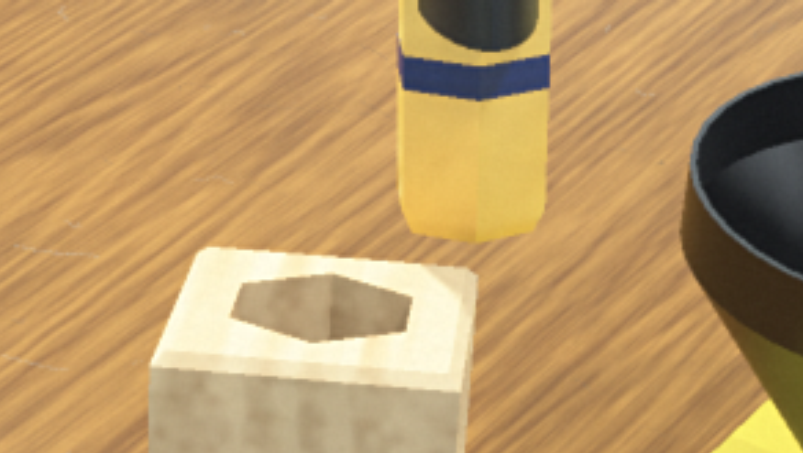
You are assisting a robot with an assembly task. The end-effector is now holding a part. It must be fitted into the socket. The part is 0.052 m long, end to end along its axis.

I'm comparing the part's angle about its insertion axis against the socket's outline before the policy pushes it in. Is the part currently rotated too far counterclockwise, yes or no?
Yes.

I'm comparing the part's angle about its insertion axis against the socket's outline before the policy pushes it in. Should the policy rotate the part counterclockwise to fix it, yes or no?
No.

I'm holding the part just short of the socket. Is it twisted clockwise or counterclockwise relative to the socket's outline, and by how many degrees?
Counterclockwise, 7.8 degrees.

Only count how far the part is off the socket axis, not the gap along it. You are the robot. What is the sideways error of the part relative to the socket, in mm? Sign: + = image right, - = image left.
+4.6 mm

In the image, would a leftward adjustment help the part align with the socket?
Yes

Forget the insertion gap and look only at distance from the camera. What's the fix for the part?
Move it toward the camera.

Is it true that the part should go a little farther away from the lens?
No

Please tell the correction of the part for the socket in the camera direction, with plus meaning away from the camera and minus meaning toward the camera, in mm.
-7.5 mm

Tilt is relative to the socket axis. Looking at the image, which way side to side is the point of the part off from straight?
Right
